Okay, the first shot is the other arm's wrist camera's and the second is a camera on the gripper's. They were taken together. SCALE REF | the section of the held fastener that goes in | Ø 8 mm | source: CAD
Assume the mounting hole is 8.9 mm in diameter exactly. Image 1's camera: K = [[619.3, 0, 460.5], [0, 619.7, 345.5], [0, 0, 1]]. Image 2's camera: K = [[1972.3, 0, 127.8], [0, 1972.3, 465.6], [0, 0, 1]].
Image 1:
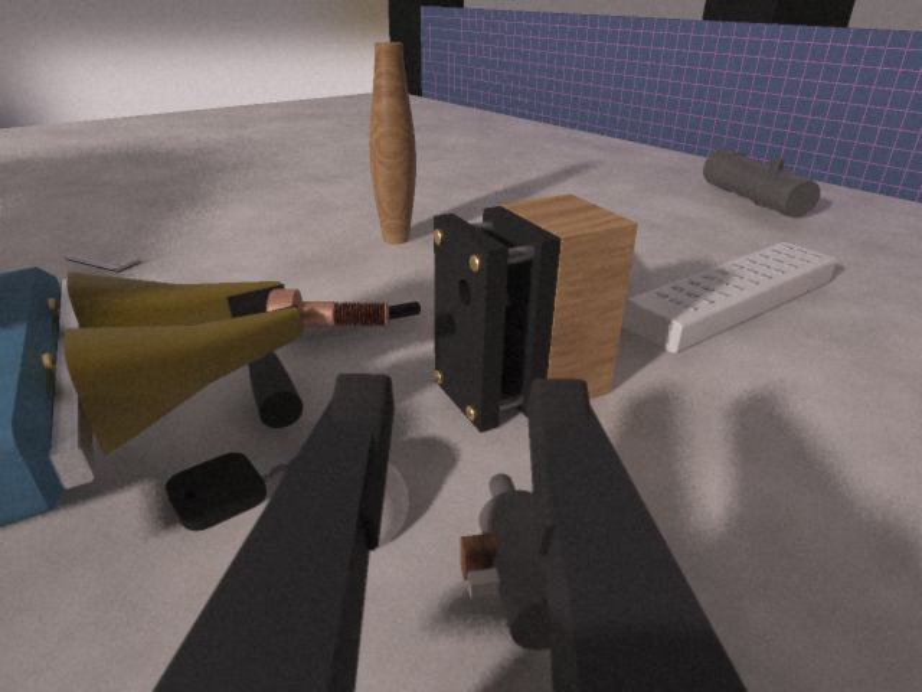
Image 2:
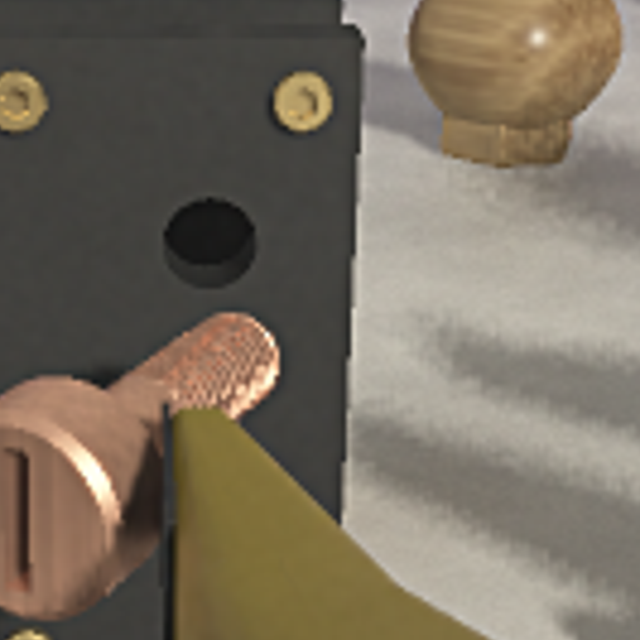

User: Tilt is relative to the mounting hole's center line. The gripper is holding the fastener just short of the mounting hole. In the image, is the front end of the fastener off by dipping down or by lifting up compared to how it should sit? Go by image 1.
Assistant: down
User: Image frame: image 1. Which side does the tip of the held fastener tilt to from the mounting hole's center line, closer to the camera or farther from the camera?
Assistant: closer
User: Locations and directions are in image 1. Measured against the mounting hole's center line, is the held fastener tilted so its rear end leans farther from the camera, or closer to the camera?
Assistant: farther
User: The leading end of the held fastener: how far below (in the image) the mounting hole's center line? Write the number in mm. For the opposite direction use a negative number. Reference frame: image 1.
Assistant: 1.6
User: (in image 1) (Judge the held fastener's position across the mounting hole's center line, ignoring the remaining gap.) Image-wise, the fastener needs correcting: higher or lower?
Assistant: Higher
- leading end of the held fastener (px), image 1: (387, 314)
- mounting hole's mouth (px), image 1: (464, 292)
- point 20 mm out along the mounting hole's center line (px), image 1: (409, 304)
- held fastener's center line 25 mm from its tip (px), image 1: (307, 313)
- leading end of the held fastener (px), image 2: (237, 357)
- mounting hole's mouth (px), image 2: (209, 244)
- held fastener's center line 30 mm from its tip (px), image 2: (57, 491)
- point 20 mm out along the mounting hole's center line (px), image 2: (218, 312)
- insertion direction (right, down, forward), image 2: [0.00, -0.39, 0.92]
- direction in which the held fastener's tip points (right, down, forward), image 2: [0.46, -0.35, 0.82]
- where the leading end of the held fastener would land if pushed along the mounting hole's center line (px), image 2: (222, 256)
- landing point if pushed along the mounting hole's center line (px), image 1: (466, 297)
